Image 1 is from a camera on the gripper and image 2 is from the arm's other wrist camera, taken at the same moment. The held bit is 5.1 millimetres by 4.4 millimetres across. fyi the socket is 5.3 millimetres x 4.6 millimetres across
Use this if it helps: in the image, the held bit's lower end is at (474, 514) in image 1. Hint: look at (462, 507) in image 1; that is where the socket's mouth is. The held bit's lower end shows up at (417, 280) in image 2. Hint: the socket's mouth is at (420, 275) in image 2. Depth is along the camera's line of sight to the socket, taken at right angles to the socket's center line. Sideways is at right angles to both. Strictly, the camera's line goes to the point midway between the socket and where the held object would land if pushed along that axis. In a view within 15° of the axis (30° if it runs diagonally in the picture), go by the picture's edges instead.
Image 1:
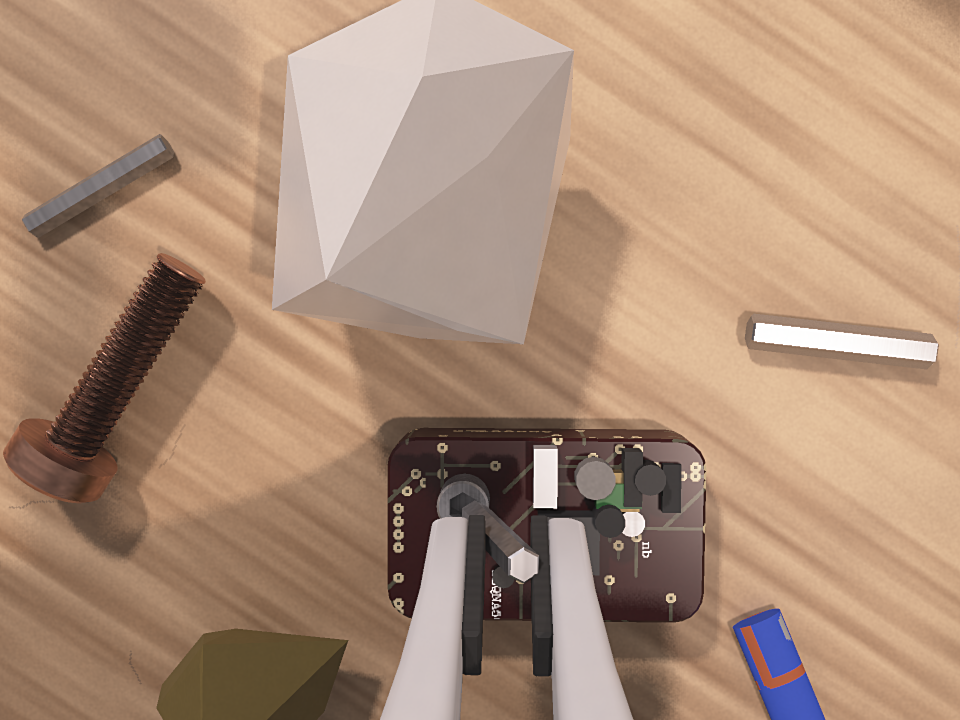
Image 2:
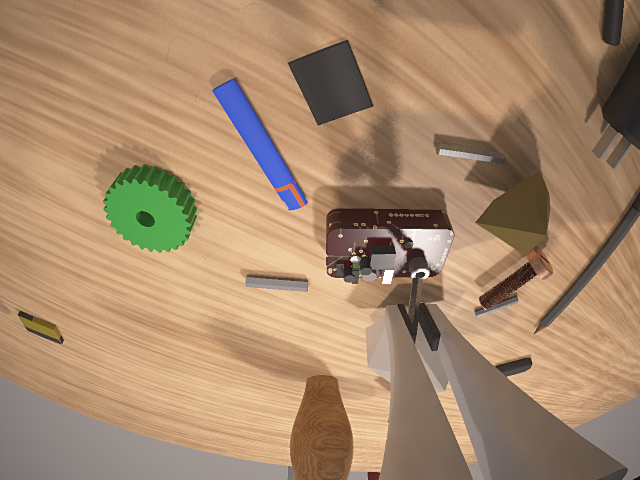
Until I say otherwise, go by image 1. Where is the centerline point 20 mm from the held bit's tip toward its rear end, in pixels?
(504, 545)
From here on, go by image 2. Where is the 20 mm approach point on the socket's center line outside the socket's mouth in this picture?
(428, 311)
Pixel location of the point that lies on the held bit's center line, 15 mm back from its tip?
(414, 306)
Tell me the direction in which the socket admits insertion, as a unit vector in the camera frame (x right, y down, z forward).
[0.01, -0.71, 0.71]
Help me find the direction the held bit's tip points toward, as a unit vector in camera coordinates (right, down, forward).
[0.26, -0.68, 0.68]
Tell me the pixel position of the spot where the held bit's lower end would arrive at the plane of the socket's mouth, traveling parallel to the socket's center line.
(416, 274)
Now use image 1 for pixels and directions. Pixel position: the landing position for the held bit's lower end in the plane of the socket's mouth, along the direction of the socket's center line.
(475, 510)
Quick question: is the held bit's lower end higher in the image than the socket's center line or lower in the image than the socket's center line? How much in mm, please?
0.5 mm lower
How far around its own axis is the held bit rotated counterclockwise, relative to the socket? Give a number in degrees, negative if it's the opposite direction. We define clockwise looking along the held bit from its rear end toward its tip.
0
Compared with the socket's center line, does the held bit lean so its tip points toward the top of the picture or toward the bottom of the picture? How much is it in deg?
0 degrees
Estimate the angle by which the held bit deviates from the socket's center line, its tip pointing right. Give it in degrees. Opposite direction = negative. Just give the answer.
-15
